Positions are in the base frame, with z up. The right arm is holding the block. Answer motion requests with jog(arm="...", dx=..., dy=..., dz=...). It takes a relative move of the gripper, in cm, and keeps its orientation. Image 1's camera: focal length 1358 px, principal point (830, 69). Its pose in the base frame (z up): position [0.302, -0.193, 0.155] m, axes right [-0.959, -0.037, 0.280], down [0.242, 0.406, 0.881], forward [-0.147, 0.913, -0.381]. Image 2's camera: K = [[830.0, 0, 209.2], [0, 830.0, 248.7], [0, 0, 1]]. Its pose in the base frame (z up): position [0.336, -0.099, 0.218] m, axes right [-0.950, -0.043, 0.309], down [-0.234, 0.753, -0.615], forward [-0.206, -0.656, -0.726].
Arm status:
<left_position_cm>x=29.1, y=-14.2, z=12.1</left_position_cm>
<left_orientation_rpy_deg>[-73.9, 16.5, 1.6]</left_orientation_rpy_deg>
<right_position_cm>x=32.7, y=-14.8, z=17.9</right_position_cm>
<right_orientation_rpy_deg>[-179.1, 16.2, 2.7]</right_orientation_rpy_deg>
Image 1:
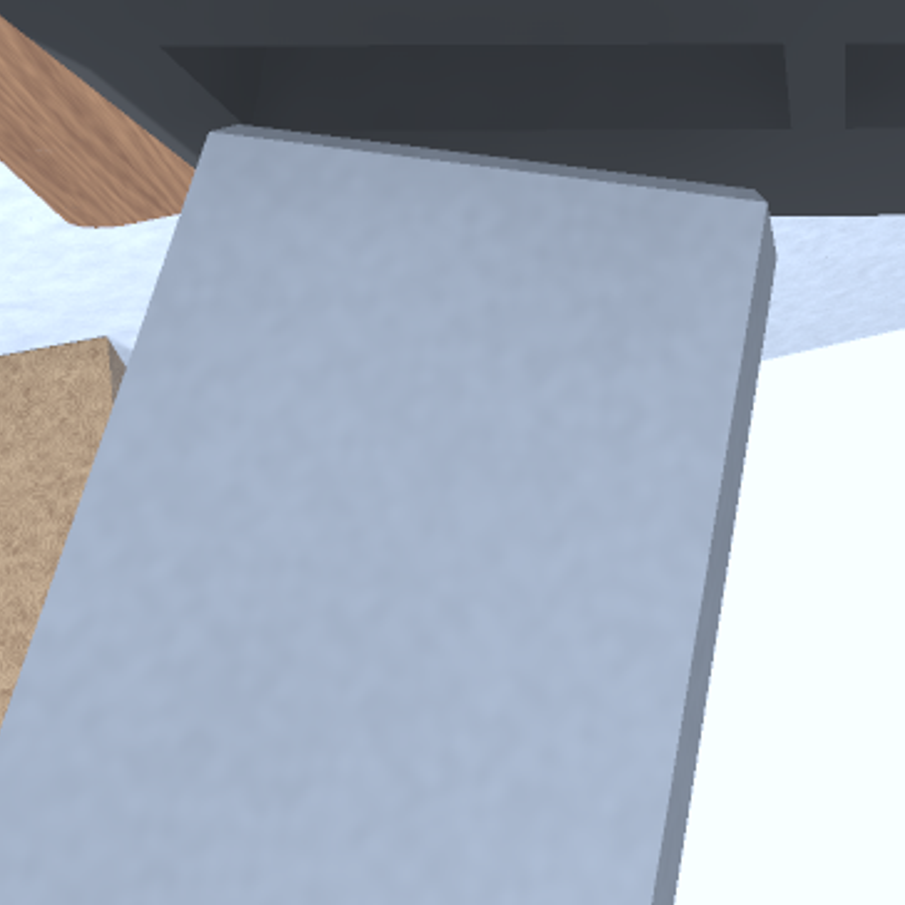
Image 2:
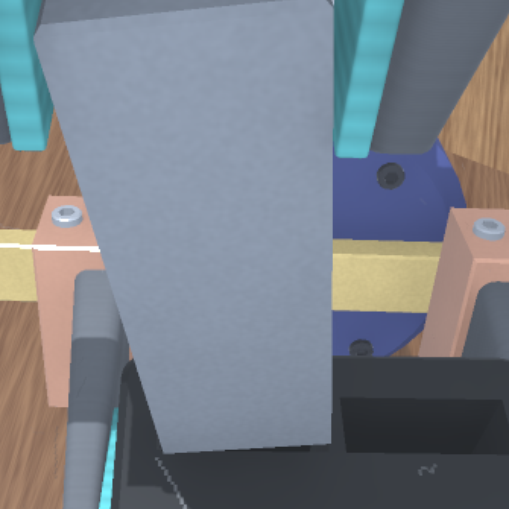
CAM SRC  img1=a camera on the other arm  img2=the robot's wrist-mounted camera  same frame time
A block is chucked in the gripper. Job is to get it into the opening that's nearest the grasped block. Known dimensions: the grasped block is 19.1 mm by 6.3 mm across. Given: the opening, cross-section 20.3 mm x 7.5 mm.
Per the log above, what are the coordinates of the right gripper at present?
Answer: x=32.7, y=-14.8, z=17.9
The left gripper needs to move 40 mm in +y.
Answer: jog(arm="left", dx=0.0, dy=4.0, dz=0.0)
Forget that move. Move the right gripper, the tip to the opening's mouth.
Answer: jog(arm="right", dx=0.0, dy=-0.2, dz=-0.3)
